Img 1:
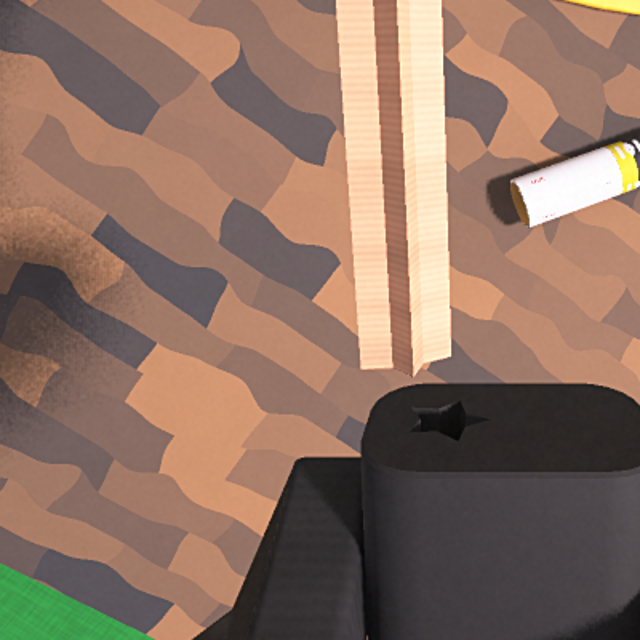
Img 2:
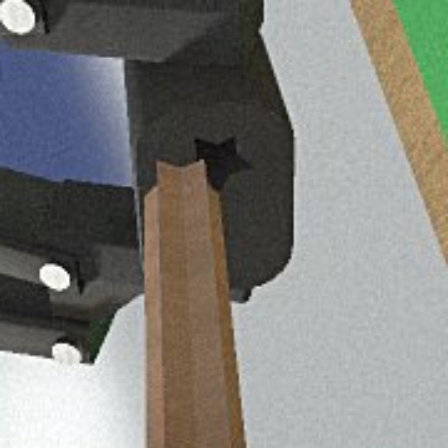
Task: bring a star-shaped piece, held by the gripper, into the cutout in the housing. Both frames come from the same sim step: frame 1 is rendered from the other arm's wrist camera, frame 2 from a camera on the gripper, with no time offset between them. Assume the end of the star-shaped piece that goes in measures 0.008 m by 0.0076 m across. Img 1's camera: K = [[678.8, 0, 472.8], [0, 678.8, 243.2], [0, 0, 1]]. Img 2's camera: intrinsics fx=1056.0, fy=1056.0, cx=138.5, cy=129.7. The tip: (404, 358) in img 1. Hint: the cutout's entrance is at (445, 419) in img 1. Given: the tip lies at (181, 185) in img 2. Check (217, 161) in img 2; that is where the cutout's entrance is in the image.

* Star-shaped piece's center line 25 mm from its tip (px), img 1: (390, 67)
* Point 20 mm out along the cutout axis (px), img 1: (443, 220)
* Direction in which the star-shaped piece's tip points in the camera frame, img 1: [0.02, 0.96, 0.28]
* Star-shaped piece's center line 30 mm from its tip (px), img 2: (193, 397)
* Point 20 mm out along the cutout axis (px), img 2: (242, 277)
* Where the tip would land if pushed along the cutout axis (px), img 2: (174, 140)
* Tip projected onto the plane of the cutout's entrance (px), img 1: (406, 444)

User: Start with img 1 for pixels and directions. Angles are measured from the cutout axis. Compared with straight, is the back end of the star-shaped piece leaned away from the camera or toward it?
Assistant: Toward the camera

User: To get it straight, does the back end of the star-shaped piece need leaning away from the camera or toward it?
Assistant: Away from the camera

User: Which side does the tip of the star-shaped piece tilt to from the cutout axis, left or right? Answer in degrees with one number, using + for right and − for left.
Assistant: 1.2

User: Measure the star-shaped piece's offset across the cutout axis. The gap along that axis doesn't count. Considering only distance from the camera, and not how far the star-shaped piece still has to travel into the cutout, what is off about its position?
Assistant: It is too close to the camera

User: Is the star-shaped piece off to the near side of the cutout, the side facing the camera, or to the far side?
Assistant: near
